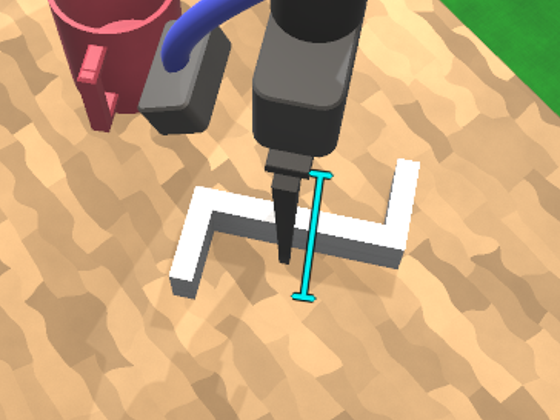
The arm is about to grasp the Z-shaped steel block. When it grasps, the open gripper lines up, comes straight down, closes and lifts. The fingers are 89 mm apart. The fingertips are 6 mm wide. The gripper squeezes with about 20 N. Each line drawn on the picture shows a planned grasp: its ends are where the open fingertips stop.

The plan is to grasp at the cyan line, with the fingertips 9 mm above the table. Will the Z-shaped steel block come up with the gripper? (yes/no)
yes
